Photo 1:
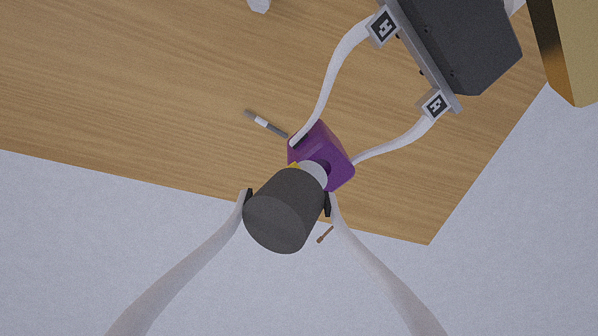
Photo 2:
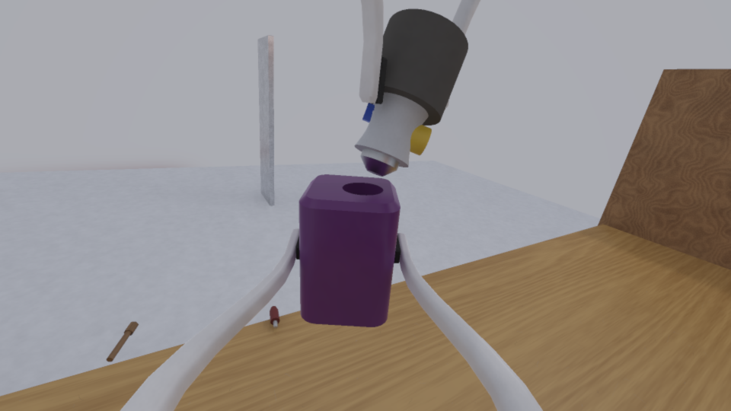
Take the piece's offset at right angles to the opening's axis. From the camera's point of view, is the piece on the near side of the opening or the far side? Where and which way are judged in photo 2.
The far side.
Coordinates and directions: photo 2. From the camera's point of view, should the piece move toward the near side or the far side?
Toward the near side.
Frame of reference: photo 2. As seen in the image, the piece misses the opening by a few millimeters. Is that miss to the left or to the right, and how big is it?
To the right, 4.1 mm
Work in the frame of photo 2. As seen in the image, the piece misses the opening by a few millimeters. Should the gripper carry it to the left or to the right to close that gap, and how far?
To the left, 4.1 mm
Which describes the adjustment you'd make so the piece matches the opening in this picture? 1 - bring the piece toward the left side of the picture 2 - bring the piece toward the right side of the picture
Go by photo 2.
1
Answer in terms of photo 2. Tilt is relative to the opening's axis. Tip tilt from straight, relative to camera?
20° toward the camera.
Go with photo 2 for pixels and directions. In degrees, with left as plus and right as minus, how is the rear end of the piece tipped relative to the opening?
-17°
